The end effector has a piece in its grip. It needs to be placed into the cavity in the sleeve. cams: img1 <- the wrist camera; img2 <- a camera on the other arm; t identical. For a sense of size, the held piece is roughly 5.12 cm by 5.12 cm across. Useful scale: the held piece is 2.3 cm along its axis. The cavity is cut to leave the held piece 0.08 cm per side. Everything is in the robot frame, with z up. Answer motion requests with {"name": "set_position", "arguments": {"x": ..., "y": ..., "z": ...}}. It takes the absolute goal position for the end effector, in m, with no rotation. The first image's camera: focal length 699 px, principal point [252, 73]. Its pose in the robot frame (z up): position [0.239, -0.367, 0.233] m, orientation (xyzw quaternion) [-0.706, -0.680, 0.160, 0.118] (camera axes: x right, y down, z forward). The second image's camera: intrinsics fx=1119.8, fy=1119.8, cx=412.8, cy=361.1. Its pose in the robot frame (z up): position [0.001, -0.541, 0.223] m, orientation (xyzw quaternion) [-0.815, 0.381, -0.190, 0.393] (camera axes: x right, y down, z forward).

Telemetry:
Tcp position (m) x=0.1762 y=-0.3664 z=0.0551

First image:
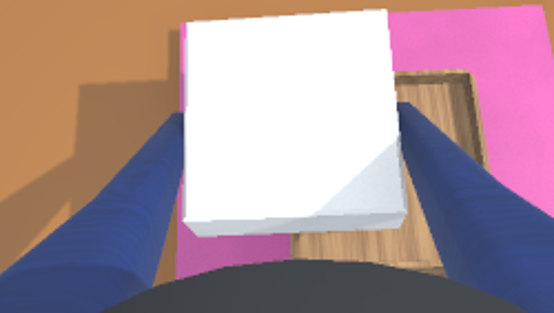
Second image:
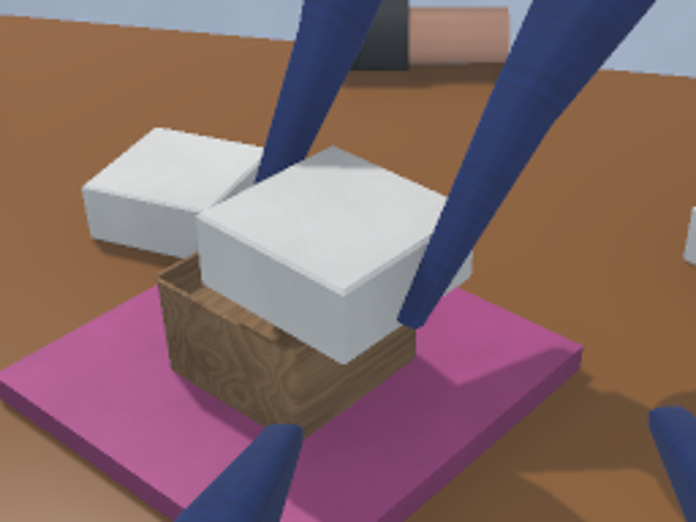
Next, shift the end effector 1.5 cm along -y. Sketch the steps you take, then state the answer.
Now at x=0.1762 y=-0.3664 z=0.0551
Move by x=0.0000 y=-0.0150 z=0.0000
x: 0.1762 + 0.0000 = 0.1762
y: -0.3664 - 0.0150 = -0.3814
z: 0.0551 + 0.0000 = 0.0551
So: {"name": "set_position", "arguments": {"x": 0.1762, "y": -0.3814, "z": 0.0551}}
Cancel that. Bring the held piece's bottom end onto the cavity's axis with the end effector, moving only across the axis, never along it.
{"name": "set_position", "arguments": {"x": 0.1821, "y": -0.3407, "z": 0.0551}}
